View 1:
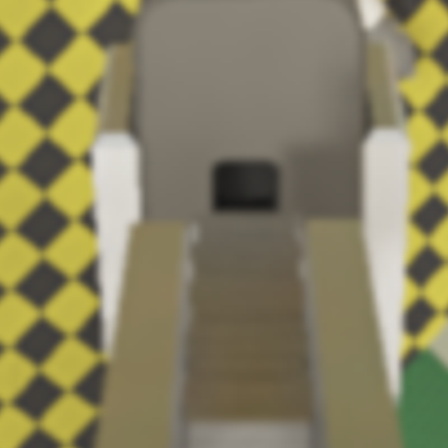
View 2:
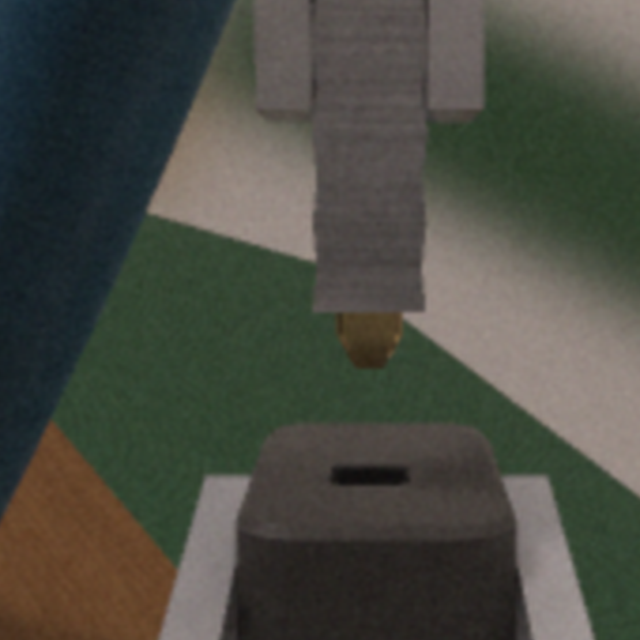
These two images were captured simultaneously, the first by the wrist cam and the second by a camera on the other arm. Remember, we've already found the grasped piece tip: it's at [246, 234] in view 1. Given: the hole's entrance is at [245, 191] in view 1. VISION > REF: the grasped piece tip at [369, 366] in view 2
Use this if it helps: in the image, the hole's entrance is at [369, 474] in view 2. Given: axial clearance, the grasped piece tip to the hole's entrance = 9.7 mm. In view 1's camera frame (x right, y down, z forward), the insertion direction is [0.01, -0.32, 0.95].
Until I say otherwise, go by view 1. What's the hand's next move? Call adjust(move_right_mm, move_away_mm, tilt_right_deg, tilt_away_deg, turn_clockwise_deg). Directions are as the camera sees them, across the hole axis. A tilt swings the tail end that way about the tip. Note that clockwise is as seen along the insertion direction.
adjust(0.0, 0.0, 0, 0, 0)
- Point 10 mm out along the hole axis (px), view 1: [246, 236]
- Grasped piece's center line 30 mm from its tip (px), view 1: [248, 408]
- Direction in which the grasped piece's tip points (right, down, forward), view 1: [0.01, -0.32, 0.95]
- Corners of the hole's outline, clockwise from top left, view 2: [335, 465], [404, 465], [406, 484], [332, 484]
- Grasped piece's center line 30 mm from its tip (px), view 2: [369, 19]
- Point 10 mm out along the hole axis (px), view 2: [369, 362]
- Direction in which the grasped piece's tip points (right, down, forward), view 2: [0.00, 0.99, 0.10]
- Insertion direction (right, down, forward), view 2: [0.00, 0.99, 0.10]
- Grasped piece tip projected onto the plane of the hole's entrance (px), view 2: [369, 474]
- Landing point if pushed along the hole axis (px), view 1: [245, 191]
